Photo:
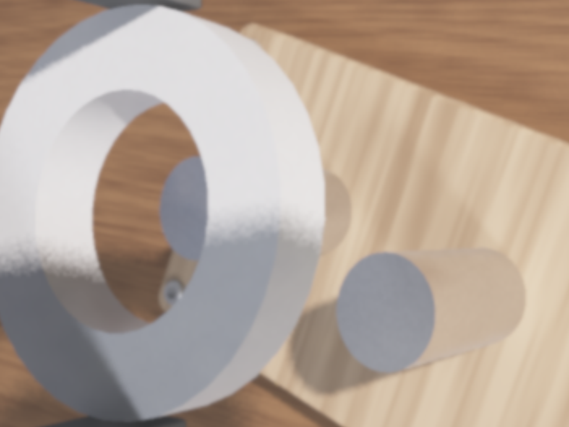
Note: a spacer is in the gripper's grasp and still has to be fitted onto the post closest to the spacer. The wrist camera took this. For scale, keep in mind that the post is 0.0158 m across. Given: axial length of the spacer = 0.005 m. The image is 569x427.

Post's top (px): [384, 311]
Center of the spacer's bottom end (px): [170, 213]
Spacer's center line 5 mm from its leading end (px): [121, 210]
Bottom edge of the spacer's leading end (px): [174, 408]
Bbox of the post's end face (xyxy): [336, 252, 435, 372]
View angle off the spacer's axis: 48°

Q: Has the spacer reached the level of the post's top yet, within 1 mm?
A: No
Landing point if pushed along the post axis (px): [399, 218]
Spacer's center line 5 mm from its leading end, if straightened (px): [119, 211]

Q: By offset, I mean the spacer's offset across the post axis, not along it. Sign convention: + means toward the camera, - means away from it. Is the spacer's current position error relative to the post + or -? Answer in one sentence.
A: The error is +.

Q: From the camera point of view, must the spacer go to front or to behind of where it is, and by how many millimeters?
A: To behind, 3 mm

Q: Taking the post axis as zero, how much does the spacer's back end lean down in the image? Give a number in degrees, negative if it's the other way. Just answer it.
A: -1
